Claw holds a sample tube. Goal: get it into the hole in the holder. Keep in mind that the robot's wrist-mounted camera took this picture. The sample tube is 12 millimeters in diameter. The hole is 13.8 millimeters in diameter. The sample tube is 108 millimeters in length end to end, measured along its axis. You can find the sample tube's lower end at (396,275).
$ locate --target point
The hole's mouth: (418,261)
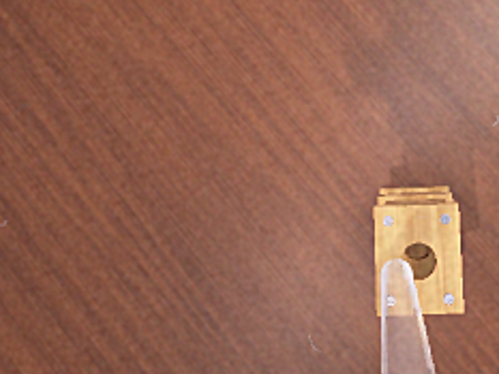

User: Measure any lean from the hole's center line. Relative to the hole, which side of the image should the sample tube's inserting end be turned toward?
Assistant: Right
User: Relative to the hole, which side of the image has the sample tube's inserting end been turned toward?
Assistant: Left
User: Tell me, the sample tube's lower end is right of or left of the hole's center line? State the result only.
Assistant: left
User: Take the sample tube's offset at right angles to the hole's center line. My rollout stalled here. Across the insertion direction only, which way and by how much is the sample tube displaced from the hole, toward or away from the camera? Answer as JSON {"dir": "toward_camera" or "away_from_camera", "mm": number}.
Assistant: {"dir": "away_from_camera", "mm": 2}
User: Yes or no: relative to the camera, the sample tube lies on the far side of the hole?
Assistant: Yes
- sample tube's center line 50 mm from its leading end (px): (403,334)
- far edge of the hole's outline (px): (418,280)
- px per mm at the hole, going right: 2.6
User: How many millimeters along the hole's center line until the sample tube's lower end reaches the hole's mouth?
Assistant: Can't tell exactly at this size: probably 2 to 23 mm. A closer look would help.
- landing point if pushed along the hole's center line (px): (396,267)
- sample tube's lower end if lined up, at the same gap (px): (419,268)
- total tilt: 3°
